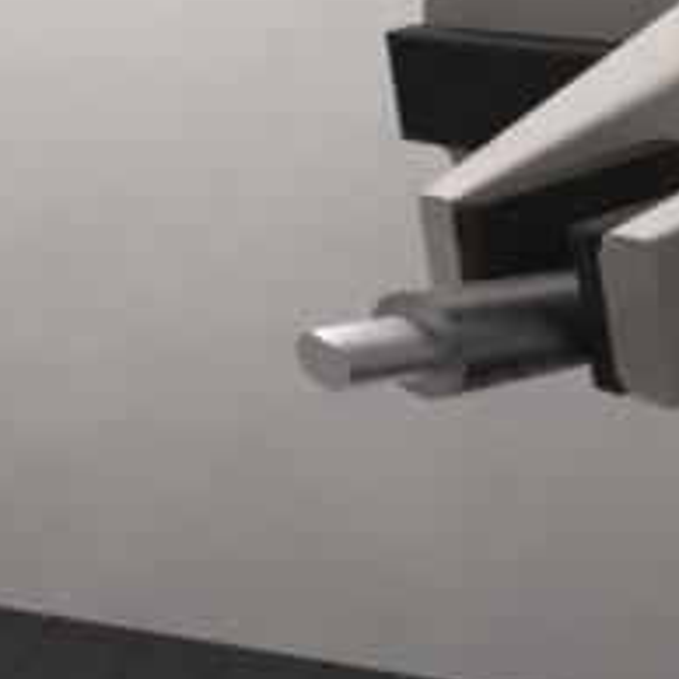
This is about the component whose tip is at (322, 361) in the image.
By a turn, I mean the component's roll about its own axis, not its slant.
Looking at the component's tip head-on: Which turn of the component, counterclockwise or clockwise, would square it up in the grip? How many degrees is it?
Counterclockwise, 15.6°

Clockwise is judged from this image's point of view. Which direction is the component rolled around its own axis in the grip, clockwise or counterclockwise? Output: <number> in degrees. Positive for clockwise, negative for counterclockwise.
+15.6
